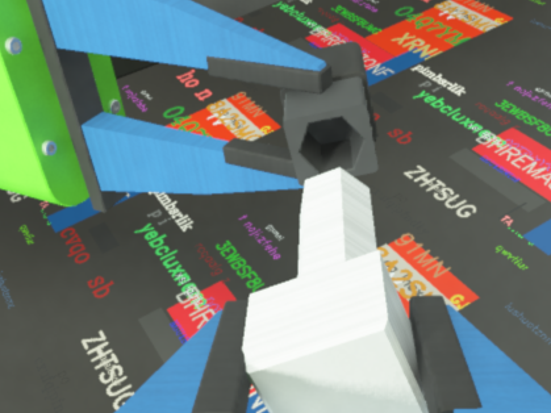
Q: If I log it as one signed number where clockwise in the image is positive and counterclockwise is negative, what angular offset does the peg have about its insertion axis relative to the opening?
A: -10°
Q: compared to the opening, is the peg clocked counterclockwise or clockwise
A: counterclockwise
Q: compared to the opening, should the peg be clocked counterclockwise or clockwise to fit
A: clockwise
